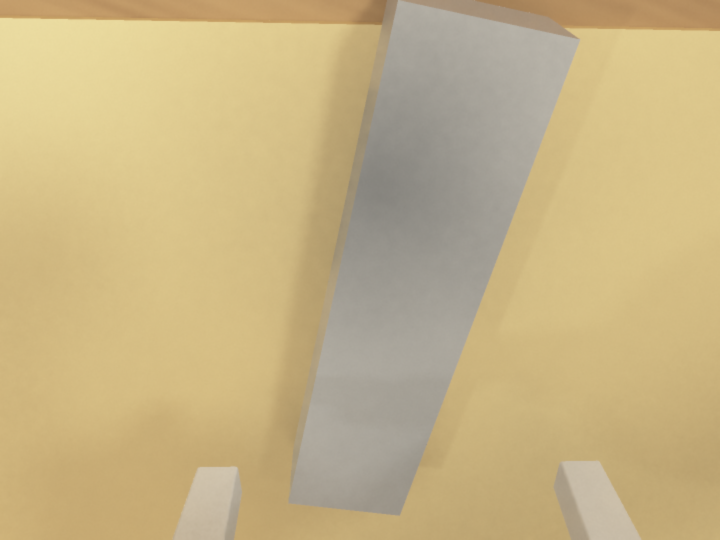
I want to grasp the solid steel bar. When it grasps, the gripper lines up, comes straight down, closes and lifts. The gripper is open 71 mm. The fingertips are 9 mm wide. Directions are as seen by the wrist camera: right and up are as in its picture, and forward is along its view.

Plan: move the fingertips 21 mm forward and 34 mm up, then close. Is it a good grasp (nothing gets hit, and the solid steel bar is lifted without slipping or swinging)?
Yes.

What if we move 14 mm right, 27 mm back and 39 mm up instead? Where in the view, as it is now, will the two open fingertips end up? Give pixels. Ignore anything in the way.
(286, 317) and (678, 312)
